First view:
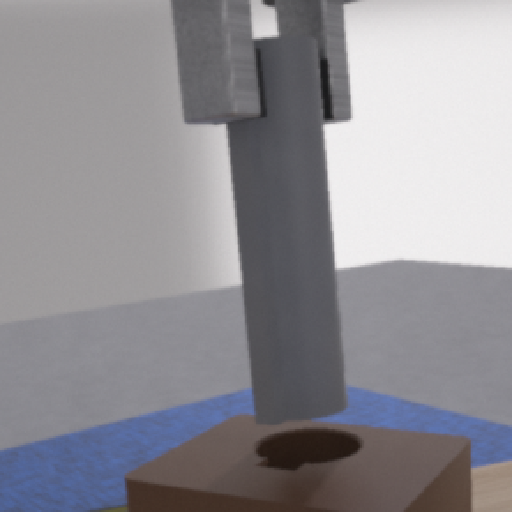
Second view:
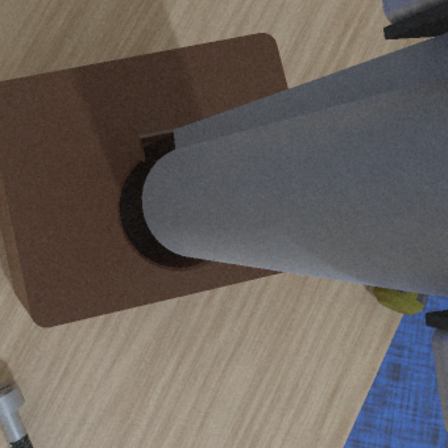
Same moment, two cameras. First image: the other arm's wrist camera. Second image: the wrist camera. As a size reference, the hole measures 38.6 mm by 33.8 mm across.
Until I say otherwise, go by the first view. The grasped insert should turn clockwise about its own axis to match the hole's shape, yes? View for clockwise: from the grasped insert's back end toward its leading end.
no
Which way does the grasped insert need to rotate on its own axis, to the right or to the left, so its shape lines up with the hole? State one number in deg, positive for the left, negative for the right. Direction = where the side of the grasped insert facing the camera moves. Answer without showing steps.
-6.3
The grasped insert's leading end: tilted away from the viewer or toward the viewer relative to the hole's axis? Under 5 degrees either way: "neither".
neither
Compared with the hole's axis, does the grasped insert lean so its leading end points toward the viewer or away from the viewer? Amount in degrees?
toward, 3.1 degrees
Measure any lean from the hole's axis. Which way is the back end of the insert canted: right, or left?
It's canted left.
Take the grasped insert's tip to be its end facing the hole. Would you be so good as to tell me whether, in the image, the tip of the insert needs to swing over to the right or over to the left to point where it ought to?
It needs to swing 2.1° over to the left.
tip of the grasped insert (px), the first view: (301, 409)
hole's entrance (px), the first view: (308, 445)
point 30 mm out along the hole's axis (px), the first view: (303, 354)
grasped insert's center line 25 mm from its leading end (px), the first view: (294, 332)
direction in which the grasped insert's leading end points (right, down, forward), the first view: [0.09, 0.99, 0.12]
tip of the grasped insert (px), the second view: (195, 201)
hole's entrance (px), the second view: (178, 207)
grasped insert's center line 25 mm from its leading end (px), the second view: (240, 198)
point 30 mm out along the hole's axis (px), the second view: (218, 203)
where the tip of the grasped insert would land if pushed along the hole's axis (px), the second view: (180, 203)
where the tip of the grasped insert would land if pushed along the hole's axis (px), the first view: (303, 445)
